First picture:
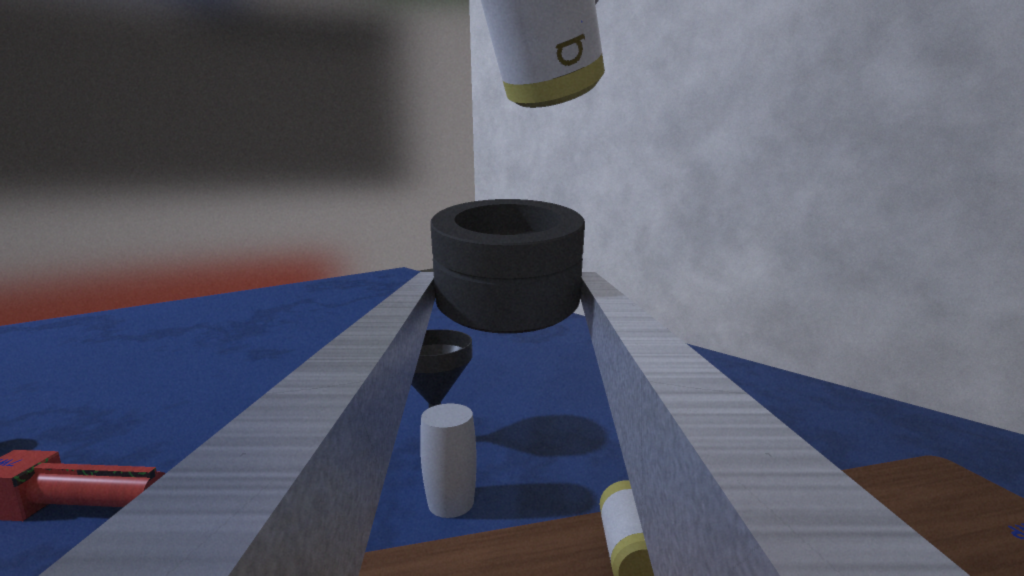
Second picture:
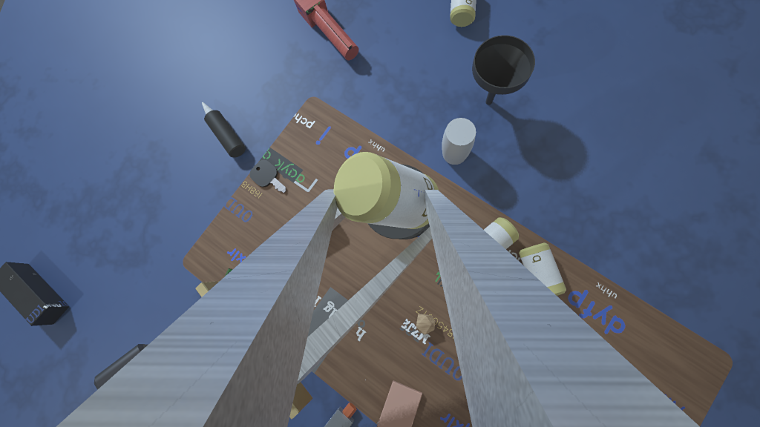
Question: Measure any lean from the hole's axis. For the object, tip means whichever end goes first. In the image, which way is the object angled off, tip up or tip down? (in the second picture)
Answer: Tip down
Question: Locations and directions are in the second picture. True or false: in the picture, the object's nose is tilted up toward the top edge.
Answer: False
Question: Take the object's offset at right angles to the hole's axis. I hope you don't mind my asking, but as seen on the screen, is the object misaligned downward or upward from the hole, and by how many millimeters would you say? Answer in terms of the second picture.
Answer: Downward, 3.5 mm
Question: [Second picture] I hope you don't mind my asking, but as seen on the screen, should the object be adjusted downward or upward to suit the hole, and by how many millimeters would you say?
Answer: Upward, 3.5 mm
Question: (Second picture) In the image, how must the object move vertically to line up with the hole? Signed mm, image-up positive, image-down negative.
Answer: +3.5 mm
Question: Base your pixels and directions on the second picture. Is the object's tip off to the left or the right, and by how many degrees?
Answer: The right, 20°
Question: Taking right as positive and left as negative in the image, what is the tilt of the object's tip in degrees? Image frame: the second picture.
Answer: 20°
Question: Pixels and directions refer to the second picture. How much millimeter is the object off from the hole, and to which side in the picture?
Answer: 14.0 mm to the right
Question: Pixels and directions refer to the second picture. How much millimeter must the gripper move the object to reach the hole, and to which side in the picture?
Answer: 14.0 mm to the left
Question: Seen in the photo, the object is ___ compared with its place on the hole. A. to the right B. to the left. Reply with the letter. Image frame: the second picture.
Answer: A
